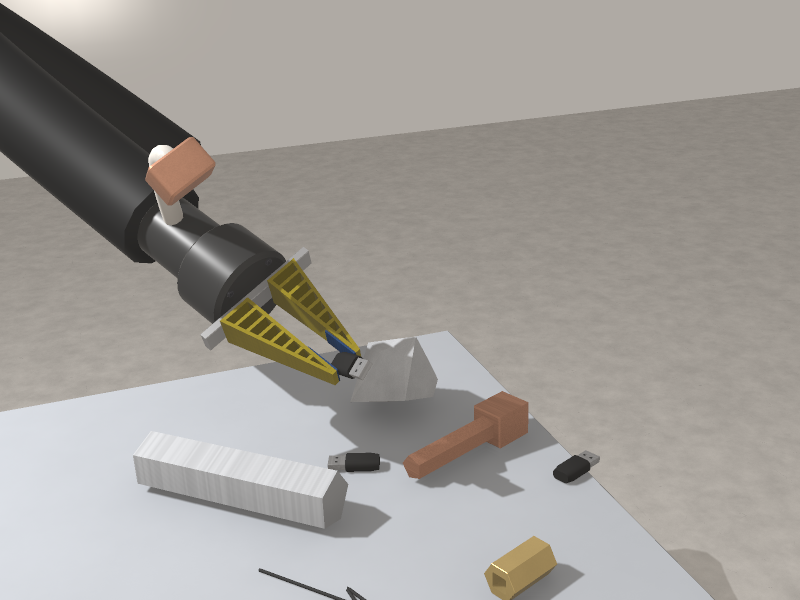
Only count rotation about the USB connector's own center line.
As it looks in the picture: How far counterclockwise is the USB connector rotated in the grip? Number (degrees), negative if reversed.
19
